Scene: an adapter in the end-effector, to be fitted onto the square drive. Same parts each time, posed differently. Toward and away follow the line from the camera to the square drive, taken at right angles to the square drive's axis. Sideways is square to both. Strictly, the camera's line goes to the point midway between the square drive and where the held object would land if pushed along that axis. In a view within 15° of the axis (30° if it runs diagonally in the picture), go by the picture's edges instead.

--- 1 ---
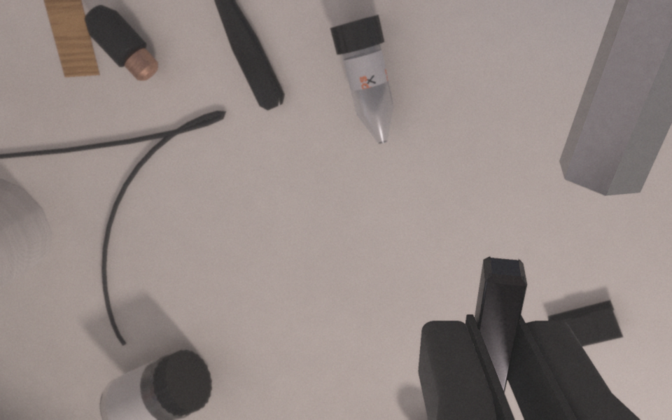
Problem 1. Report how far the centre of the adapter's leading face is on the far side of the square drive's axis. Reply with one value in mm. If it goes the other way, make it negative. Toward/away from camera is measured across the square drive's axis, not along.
25
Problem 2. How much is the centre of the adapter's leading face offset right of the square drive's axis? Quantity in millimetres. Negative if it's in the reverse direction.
11
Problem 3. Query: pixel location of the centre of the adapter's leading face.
(597, 177)
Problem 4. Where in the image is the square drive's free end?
(505, 266)
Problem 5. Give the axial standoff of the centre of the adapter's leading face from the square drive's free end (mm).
6 mm

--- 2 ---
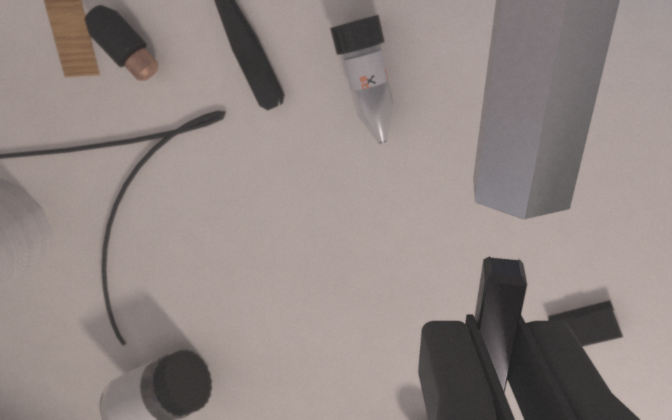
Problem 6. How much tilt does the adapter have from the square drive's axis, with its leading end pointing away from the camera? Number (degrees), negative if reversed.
0.0
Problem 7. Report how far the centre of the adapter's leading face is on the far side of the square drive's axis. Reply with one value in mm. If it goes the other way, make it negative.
0
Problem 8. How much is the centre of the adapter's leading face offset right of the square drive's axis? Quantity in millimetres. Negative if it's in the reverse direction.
0
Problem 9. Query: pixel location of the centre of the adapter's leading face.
(518, 194)
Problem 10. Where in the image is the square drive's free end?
(505, 266)
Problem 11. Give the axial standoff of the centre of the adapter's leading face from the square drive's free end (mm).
13 mm

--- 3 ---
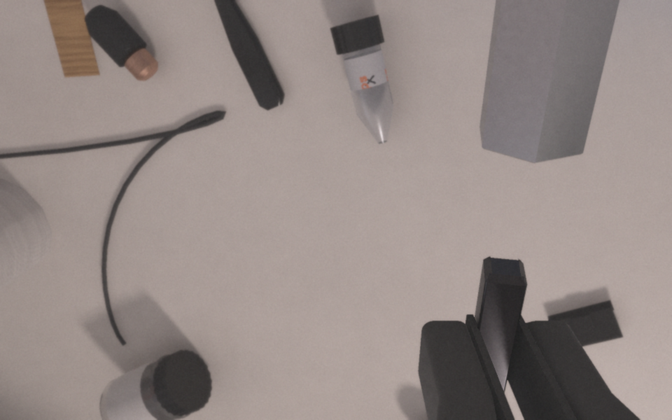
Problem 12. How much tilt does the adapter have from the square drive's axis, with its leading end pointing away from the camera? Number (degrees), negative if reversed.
0.0
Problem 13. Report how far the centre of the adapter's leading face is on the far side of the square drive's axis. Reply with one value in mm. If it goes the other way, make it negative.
0
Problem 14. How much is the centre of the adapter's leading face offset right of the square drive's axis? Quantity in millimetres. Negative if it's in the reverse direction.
0
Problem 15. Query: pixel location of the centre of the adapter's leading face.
(528, 141)
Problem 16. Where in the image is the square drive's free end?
(505, 266)
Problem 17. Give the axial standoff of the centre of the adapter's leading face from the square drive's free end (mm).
21 mm

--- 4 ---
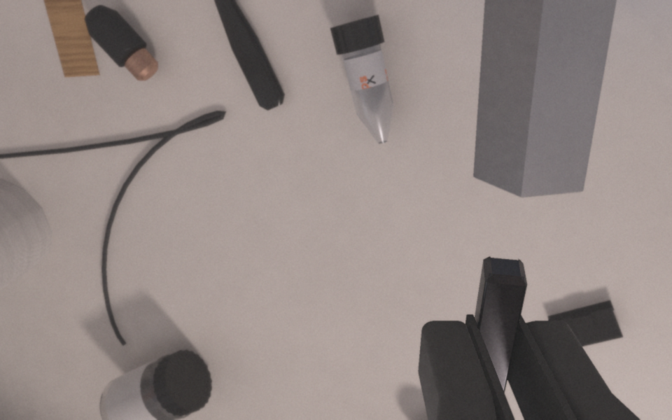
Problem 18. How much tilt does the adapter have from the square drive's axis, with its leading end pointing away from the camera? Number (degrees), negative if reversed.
-1.4
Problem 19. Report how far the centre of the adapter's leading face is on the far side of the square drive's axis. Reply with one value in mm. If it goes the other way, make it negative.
-8
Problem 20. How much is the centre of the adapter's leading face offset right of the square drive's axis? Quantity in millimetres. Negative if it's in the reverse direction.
1
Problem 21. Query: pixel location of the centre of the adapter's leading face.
(530, 173)
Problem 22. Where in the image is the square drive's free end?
(505, 266)
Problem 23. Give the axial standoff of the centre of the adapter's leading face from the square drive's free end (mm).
20 mm

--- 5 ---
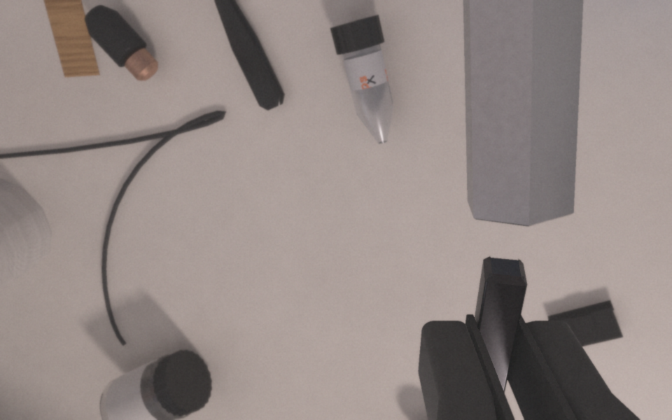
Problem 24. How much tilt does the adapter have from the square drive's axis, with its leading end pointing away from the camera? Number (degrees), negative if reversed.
-9.8
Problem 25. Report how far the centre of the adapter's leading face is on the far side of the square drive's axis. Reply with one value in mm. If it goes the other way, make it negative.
-5
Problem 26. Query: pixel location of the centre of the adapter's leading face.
(517, 208)
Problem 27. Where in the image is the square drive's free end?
(505, 266)
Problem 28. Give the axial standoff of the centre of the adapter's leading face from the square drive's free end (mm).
13 mm

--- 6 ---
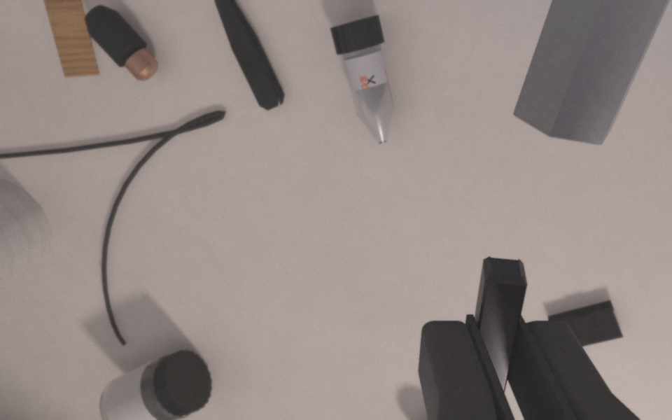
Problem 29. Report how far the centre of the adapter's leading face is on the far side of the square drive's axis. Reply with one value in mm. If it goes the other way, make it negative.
8
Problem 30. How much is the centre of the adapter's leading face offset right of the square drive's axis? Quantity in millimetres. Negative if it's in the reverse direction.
4
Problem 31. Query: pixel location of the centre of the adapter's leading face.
(561, 124)
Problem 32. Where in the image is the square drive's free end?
(505, 266)
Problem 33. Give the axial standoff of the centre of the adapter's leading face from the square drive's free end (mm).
21 mm

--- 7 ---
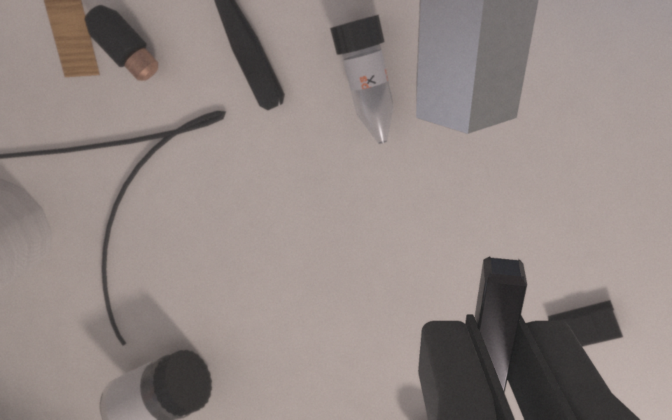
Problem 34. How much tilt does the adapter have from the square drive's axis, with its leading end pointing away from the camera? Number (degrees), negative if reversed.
11.2
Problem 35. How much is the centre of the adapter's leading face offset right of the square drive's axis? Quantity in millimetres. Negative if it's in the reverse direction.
-9
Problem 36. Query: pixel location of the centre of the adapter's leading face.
(463, 104)
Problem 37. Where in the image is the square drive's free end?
(505, 266)
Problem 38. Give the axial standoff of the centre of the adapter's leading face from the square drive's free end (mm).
26 mm
